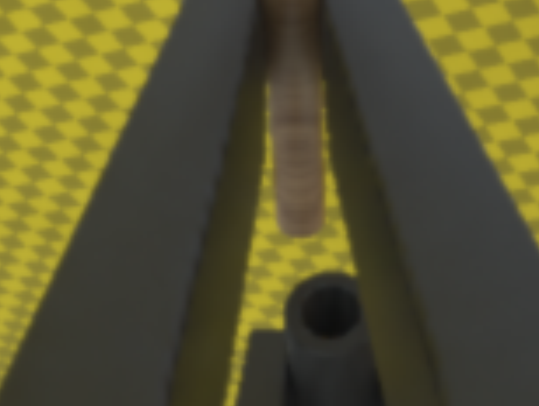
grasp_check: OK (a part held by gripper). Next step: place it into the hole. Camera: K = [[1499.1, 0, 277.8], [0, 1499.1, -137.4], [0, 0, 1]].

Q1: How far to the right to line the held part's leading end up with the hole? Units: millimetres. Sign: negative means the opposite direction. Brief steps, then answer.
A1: Leading end at (301, 220), hole at (330, 310)
Gap along the axis ≈ 15.7 mm
Pushed straight in, it lands at (311, 298)
Its miss has a component of 17.9 px to the left
Scale that way ≈ 8.59 px/mm
Offset = 17.9 / 8.59 = 2.1 mm
Final answer: 2.1
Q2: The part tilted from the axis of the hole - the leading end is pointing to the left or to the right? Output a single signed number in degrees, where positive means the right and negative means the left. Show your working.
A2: Leading end at (301, 220)
30 mm back along its center line: (293, 45)
If it were straight, that would be at (277, 40)
The difference has a component of 14.6 px to the right
At about 10.37 px/mm, that's 14.6 / 10.37 = 1.4 mm
Its tail end leans asin(1.4 / 30) = 3° that way, so its leading end points to the left
Final answer: -3
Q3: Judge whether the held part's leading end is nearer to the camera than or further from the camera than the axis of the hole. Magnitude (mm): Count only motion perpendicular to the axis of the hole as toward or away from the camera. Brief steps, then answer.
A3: Leading end at (301, 220), hole at (330, 310)
Gap along the axis ≈ 15.7 mm
Pushed straight in, it lands at (311, 298)
Its miss has a component of 14.6 px further from the camera
Scale that way ≈ 7.61 px/mm
Offset = 14.6 / 7.61 = 1.9 mm
Final answer: further, 1.9 mm
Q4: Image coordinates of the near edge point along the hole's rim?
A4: (334, 337)
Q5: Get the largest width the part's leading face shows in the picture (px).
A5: 37 px
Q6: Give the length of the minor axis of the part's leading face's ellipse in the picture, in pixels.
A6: 32 px
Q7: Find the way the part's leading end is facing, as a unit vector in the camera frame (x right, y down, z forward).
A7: [0.04, 0.73, 0.69]
